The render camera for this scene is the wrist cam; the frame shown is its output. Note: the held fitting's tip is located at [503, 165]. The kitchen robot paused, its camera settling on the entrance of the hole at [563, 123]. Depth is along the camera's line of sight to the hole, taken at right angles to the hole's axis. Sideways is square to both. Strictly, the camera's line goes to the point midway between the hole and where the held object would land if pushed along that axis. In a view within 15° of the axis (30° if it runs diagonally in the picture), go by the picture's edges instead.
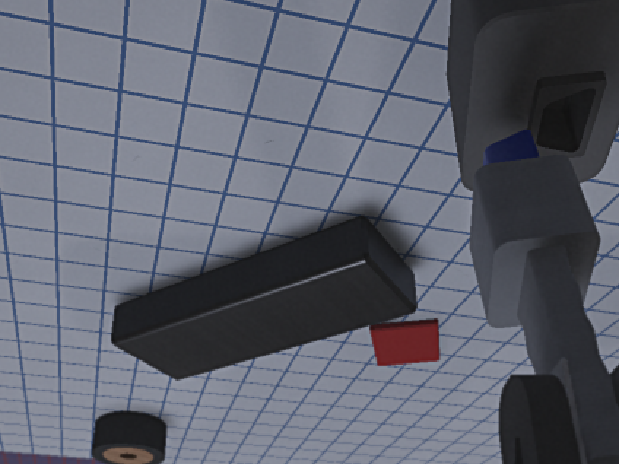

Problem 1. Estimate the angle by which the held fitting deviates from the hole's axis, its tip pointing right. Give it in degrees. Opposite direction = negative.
-5
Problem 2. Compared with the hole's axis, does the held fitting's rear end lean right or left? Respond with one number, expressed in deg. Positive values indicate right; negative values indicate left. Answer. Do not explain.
5
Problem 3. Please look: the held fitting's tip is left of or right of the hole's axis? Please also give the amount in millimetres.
10.0 mm left
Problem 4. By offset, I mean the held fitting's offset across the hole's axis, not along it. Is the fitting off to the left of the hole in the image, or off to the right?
It's off to the left.
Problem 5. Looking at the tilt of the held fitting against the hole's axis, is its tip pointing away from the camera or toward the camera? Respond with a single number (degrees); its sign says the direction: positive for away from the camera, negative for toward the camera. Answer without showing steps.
8
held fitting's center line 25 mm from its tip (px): [540, 283]
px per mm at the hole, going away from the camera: 4.1
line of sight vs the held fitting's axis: 43°
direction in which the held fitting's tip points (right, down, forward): [-0.02, -0.80, 0.59]
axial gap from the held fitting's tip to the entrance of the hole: 8.0 mm
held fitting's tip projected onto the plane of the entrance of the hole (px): [497, 127]
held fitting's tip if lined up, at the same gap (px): [572, 161]
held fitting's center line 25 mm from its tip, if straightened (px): [528, 299]
